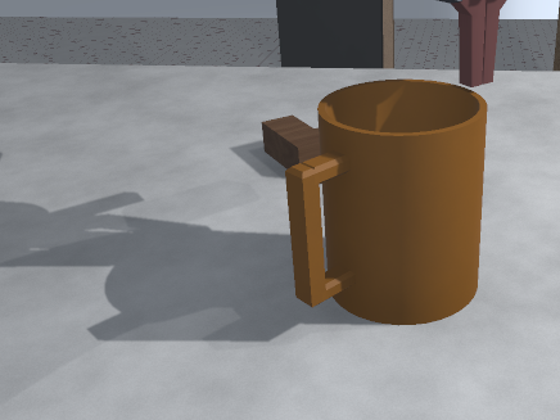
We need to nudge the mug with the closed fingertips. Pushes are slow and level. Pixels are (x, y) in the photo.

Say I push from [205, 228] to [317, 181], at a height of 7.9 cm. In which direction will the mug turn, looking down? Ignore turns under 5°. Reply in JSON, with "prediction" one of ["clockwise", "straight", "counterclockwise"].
{"prediction": "straight"}

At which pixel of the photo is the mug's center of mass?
[394, 213]

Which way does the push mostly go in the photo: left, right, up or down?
right
